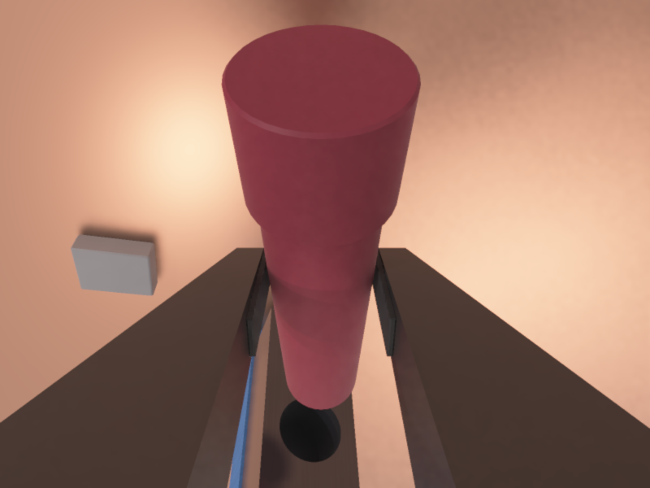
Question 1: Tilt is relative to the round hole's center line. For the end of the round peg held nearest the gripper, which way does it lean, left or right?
left

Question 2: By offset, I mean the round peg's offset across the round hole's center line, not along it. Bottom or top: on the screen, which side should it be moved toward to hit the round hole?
bottom

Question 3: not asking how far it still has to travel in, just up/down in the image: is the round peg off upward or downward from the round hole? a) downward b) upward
b

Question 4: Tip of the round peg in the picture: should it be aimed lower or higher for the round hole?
lower

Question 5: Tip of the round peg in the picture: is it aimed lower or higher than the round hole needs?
higher

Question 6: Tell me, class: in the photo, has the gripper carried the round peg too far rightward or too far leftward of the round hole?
It has carried it too far leftward.

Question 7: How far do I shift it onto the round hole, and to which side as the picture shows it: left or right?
7.9 mm to the right

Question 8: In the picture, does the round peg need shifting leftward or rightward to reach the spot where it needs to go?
It needs shifting rightward.
